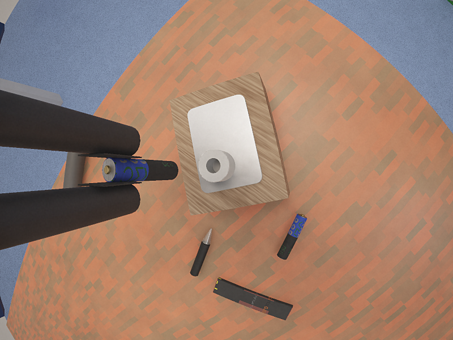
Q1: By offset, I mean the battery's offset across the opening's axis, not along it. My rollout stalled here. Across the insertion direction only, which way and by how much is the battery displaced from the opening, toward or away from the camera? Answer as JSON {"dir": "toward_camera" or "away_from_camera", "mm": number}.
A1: {"dir": "away_from_camera", "mm": 9}
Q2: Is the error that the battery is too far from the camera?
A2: Yes
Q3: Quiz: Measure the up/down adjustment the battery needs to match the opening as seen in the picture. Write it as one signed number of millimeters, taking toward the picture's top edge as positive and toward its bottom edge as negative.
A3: +4 mm
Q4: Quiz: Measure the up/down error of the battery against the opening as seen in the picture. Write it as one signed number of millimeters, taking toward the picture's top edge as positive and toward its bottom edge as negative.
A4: -4 mm
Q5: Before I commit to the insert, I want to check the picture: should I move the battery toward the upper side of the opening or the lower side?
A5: Move it toward the upper side in the picture.
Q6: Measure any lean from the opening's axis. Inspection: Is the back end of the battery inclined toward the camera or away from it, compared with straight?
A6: The back end is inclined 7.2° away from the camera.
